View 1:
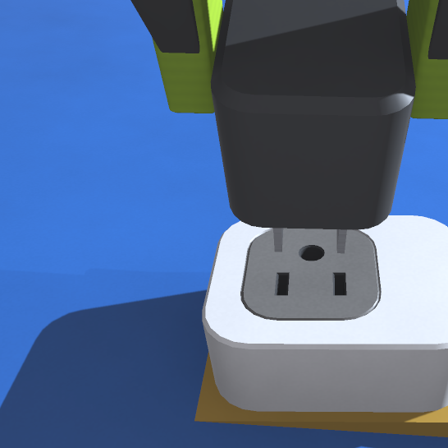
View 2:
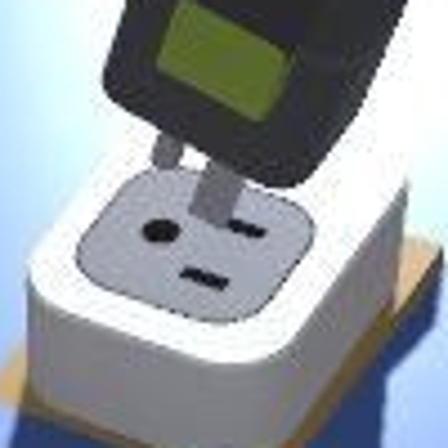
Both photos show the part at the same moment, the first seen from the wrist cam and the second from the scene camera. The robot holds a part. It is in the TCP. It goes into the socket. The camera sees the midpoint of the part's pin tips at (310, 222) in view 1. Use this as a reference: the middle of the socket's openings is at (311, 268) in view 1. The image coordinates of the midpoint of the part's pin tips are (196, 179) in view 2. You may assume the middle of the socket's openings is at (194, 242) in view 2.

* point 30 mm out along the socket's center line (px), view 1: (308, 148)
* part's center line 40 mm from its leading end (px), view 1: (314, 49)
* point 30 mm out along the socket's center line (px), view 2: (201, 89)
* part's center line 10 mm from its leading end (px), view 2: (215, 133)
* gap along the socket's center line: 12.8 mm
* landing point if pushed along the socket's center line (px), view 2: (194, 242)
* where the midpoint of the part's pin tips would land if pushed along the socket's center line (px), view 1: (311, 268)
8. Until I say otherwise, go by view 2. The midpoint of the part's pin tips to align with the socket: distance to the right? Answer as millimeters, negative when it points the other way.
0.0
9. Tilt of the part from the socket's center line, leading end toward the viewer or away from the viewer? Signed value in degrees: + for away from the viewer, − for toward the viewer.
5
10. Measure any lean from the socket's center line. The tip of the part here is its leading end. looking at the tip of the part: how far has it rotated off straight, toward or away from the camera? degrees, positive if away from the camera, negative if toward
+5°
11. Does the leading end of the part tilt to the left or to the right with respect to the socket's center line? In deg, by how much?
left, 14°
